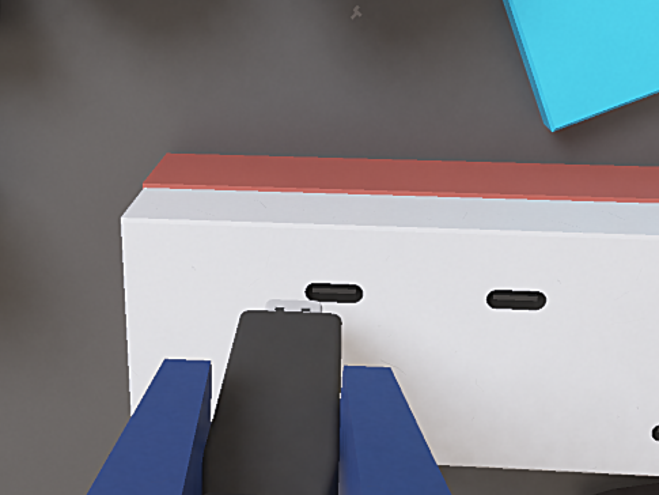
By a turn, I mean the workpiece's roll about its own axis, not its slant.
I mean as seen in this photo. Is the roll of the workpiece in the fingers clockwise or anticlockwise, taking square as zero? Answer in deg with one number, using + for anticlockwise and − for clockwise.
+2
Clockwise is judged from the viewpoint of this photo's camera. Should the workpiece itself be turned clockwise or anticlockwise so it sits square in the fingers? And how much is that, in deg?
2° clockwise
